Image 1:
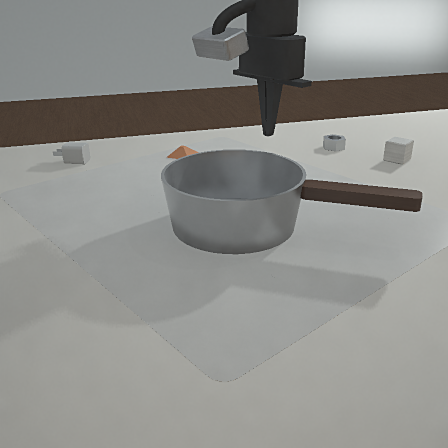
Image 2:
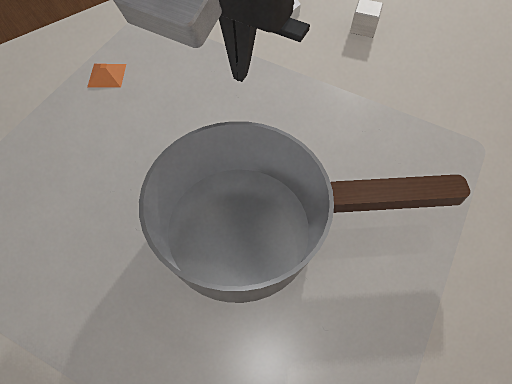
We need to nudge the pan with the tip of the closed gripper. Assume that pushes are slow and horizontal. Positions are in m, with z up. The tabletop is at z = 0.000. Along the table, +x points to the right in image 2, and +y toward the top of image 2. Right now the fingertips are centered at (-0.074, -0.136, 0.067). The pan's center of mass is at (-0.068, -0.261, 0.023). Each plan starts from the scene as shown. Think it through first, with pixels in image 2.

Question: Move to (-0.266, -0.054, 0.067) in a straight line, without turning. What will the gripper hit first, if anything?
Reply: Path of the gripper's tip: (240, 78) to (56, 19)
Height above the table: 0.067 m to 0.067 m
Nothing is in the way.
Answer: Nothing

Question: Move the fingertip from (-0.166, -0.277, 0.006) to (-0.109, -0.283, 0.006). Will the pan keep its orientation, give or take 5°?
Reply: Center of mass: (245, 218)
Path: (135, 242) to (198, 249)
Looking along the push, its line passes 0.026 m right of the center of mass.
Pushing on the right turns it counterclockwise.
Answer: No.
